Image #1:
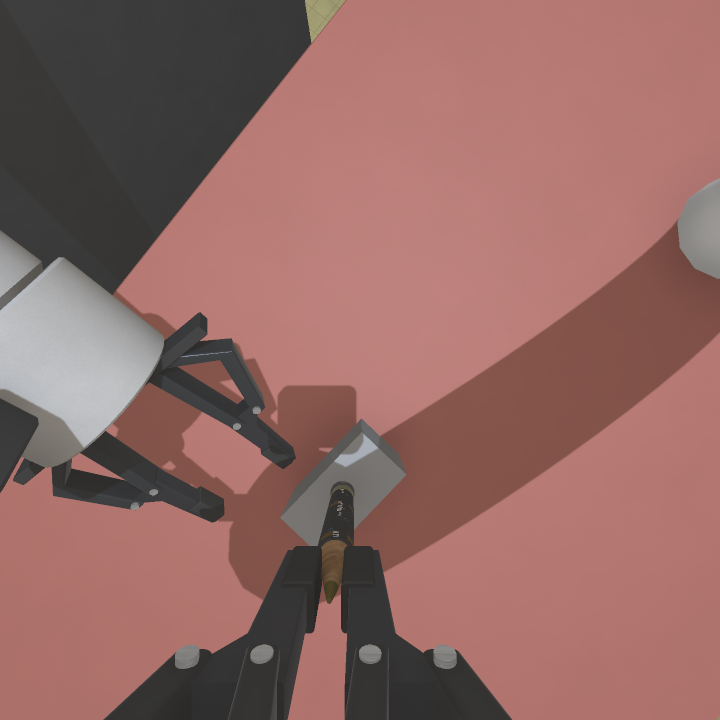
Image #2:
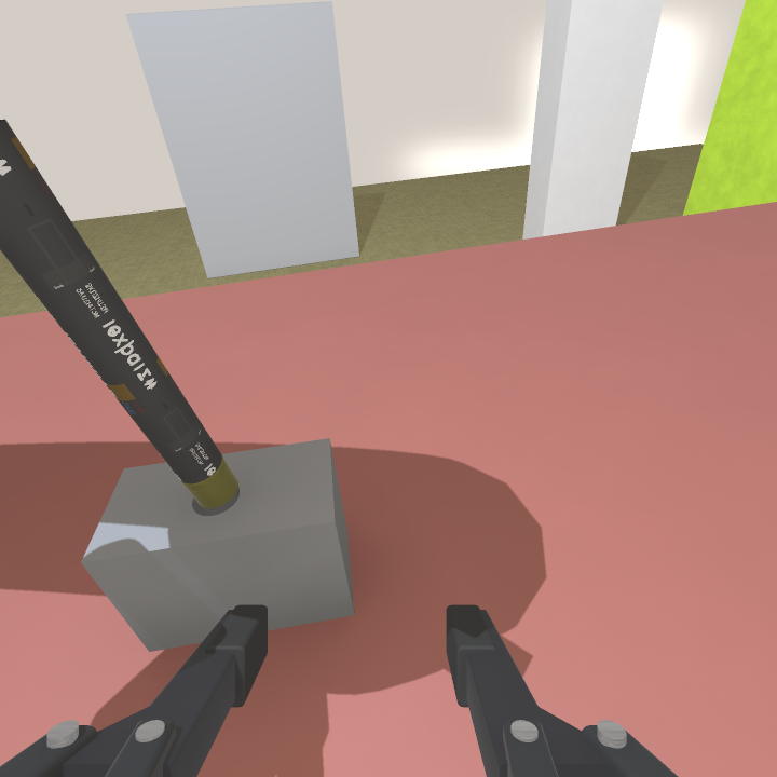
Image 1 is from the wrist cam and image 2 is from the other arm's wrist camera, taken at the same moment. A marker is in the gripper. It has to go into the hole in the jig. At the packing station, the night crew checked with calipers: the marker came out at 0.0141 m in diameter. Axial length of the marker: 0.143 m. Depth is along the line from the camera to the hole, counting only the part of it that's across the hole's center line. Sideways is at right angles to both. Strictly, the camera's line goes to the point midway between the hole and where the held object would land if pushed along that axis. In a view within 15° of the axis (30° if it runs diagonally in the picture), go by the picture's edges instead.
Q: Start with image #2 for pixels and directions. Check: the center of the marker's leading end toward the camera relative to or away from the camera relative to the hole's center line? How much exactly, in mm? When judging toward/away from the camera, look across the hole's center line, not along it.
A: away, 0.6 mm
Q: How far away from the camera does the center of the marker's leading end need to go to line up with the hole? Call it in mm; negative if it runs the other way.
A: -0.6
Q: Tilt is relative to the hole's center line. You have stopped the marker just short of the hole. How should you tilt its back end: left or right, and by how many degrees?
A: Right, 9°
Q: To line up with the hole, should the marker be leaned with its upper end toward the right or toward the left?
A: Its upper end should be leaned toward the right.
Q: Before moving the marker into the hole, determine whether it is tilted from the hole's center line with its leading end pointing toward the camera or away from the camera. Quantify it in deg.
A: away, 2°
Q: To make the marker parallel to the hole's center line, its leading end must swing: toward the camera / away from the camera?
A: toward
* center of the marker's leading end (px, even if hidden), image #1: (342, 496)
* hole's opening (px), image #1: (342, 492)
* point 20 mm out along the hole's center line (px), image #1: (341, 504)
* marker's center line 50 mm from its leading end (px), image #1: (340, 515)
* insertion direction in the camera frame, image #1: [0.00, -0.01, 1.00]
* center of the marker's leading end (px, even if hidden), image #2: (219, 492)
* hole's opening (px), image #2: (216, 497)
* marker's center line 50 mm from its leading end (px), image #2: (140, 380)
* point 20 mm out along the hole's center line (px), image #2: (197, 453)
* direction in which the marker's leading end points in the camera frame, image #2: [0.18, 0.74, 0.65]
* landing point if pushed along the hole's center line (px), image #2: (220, 494)
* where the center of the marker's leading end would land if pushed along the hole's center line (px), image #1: (342, 495)
